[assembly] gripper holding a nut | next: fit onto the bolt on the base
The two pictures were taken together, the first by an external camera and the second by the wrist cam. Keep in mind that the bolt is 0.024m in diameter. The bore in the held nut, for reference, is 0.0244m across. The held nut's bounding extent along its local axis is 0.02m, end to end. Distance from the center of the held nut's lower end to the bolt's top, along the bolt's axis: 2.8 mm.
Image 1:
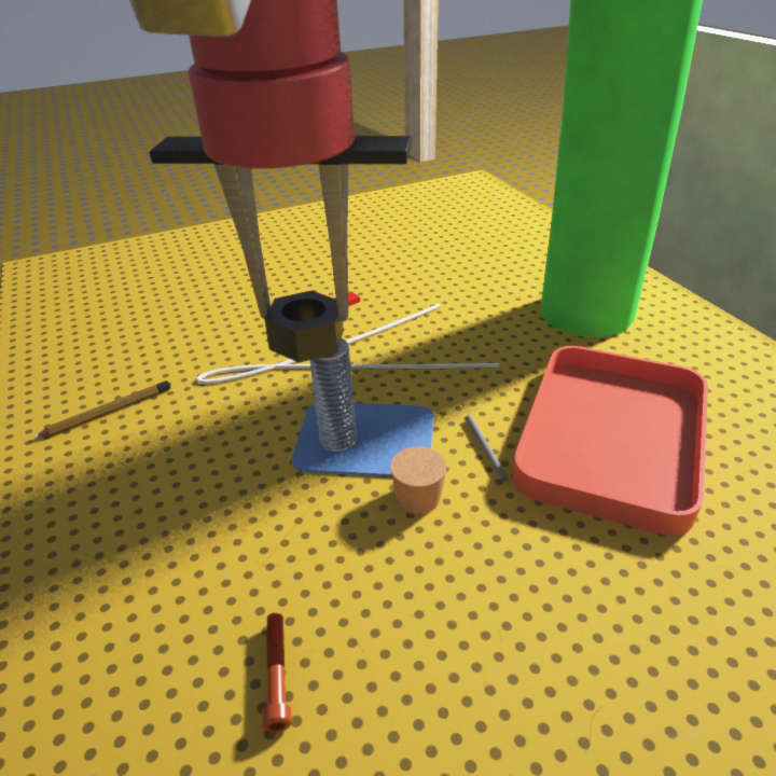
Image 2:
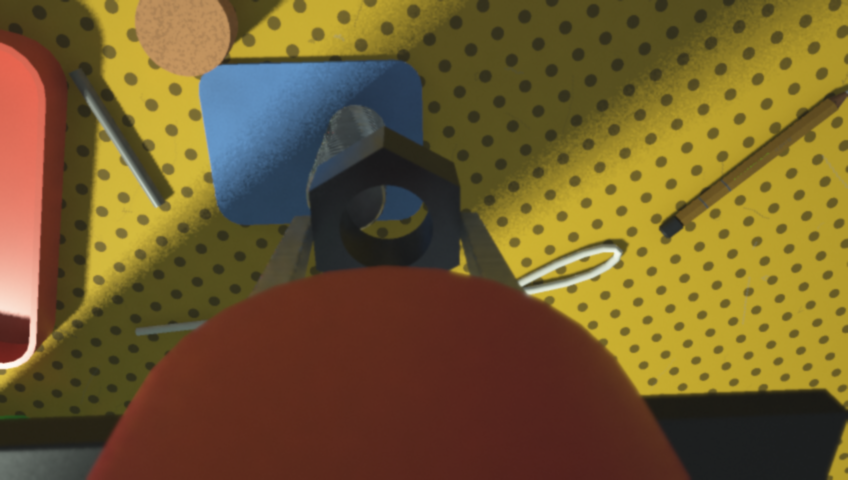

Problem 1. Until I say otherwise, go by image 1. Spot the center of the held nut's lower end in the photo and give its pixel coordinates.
(307, 340)
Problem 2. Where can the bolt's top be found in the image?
(328, 346)
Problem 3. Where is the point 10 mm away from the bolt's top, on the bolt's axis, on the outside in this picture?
(327, 331)
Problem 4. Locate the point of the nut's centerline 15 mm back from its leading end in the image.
(304, 318)
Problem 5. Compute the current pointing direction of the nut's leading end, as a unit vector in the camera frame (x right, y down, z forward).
[0.02, 0.79, 0.61]
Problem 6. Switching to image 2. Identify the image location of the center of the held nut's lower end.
(387, 200)
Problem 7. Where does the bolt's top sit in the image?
(345, 197)
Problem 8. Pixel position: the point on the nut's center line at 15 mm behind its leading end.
(386, 221)
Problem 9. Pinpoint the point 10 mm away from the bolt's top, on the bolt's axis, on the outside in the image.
(343, 209)
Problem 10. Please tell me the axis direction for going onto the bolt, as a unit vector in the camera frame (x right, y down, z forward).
[-0.05, -0.41, 0.91]
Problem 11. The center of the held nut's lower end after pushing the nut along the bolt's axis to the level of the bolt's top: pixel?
(387, 197)
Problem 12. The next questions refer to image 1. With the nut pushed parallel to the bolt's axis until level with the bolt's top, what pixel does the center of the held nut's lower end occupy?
(307, 345)
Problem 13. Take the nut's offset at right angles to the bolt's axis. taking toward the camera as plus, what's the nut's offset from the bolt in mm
-3.5 mm
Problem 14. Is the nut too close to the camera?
No.
